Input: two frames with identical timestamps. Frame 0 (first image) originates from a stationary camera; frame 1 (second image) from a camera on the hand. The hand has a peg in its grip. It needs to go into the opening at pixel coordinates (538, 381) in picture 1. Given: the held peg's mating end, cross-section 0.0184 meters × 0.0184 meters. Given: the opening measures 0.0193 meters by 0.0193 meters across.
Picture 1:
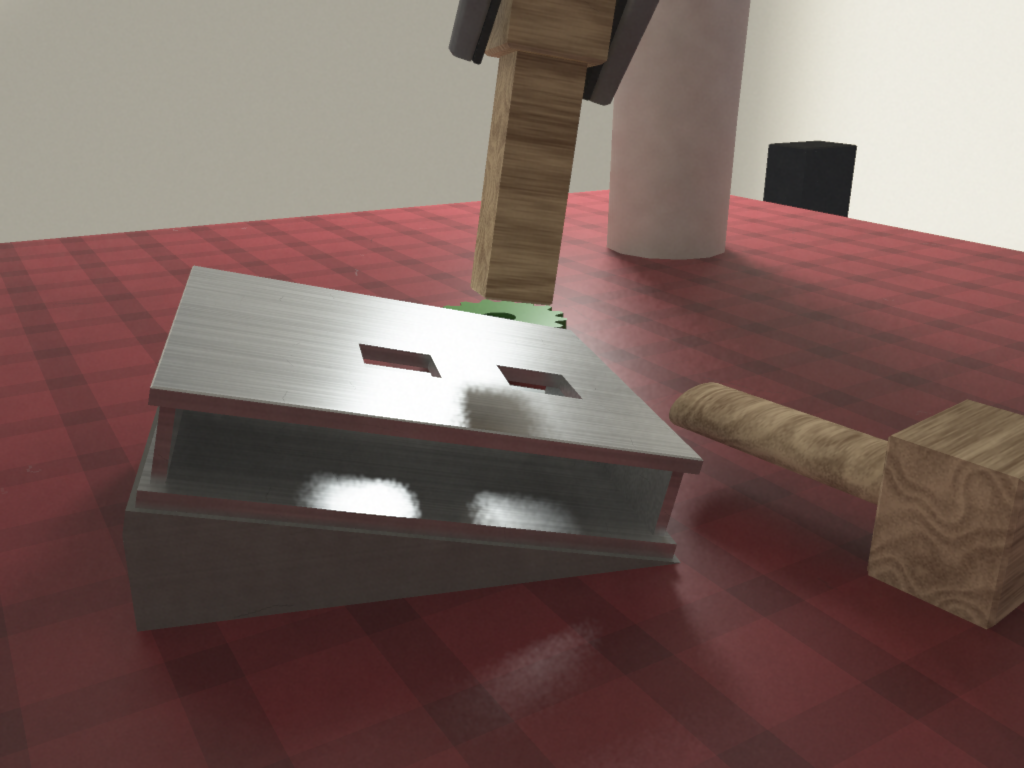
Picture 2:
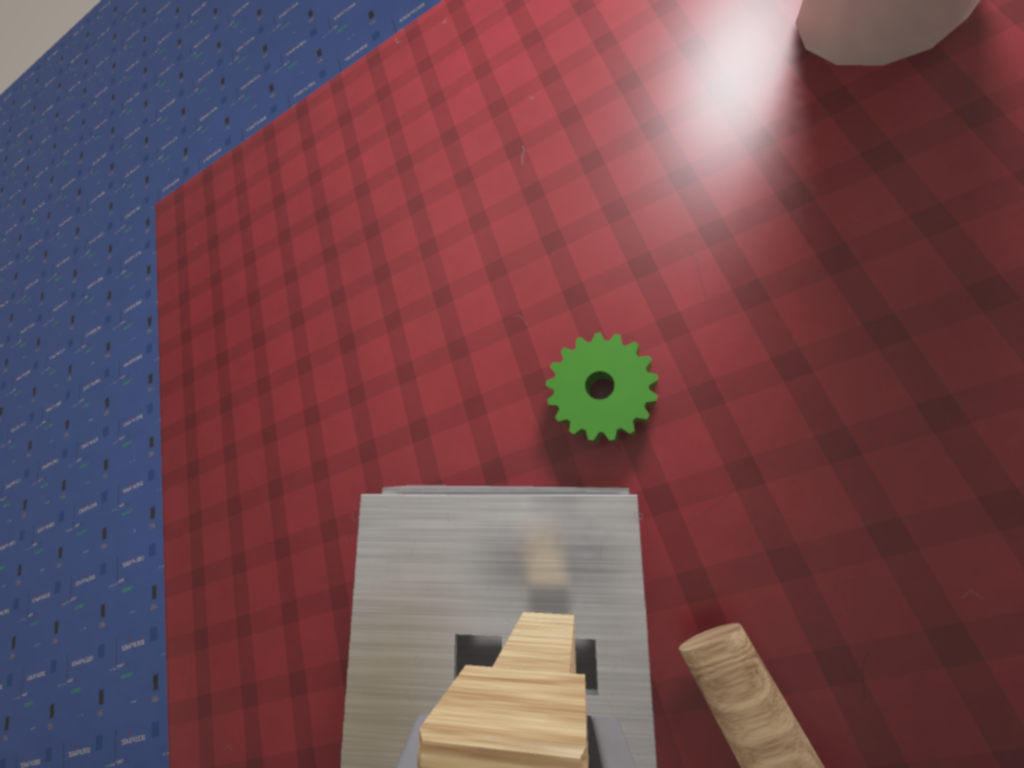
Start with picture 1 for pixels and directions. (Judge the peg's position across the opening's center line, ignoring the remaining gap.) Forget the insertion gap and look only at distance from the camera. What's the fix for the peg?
Move it toward the camera.
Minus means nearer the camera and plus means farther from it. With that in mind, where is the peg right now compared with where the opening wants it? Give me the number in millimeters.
+11.7 mm
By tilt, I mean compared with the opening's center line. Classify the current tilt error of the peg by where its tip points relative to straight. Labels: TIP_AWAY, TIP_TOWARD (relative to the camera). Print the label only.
TIP_TOWARD
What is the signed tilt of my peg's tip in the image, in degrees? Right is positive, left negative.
6°
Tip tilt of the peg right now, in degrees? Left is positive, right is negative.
-6°
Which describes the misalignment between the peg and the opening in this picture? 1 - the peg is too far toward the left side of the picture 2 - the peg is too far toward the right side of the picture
1
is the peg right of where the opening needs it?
no
